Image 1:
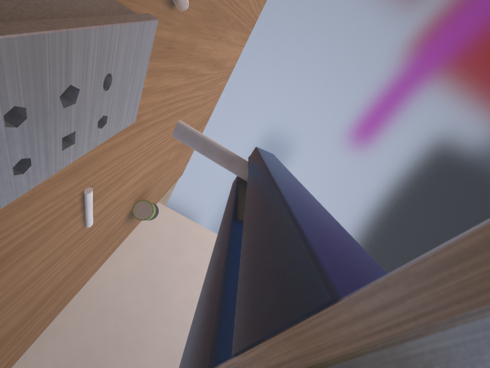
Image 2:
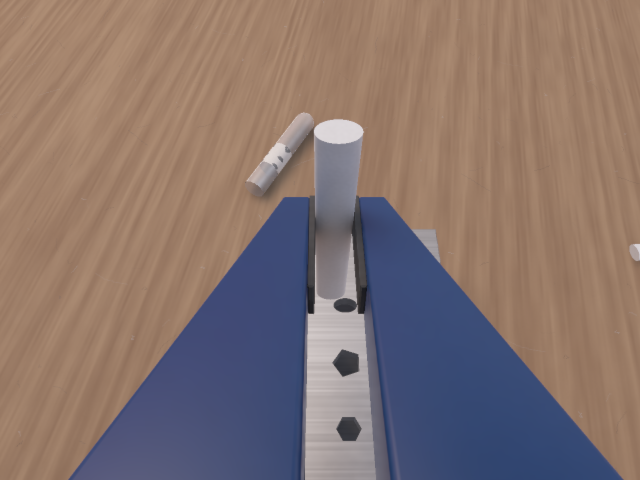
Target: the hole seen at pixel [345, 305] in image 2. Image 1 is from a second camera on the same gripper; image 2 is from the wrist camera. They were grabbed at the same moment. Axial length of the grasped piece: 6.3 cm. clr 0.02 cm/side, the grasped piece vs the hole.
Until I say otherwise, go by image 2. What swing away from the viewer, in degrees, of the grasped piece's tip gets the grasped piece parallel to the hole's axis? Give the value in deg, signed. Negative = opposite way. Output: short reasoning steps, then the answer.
Tip at (330, 290)
50 mm back along its center line: (336, 179)
If it were straight, that would be at (335, 173)
The difference has a component of 5.4 px toward the viewer
At about 4.18 px/mm, that's 5.4 / 4.18 = 1.3 mm
Its back end leans asin(1.3 / 50) = 1° that way, so its tip points away from the viewer
Answer: -1
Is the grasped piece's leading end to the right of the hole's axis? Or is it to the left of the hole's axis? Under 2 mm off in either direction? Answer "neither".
Left
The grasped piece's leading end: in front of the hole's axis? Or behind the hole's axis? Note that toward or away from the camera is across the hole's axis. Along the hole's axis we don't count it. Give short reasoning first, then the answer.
Image 2: tip at (330, 290), hole at (345, 305)
Image 1: tip at (176, 128), hole at (107, 82)
Let g be the gap along the axis, d the offset away from image 2's camera, and s the offset to the right in image 2
s ≈ -4.8 mm
In image 2 it looks 3.5 mm out along the axis: 0.41 g + 0.91 d + 0.03 s = 3.5
In image 1 it looks 27.0 mm out along the axis: 0.88 g + 0.41 d + 0.22 s = 27.0
Solving: g = 38.0 mm, d = -13.1 mm
Answer: In front
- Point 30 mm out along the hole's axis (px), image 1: (169, 118)
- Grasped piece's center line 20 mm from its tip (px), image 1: (220, 155)
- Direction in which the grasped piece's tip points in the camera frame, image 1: [-0.85, -0.51, -0.09]
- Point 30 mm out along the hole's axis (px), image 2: (349, 264)
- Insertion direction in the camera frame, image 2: [0.00, 0.53, 0.85]
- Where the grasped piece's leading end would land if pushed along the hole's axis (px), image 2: (328, 339)
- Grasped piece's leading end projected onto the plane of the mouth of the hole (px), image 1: (87, 76)
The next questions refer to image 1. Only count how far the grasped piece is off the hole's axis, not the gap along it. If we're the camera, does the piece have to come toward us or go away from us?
away from us
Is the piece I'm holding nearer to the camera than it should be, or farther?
It's nearer than it should be.
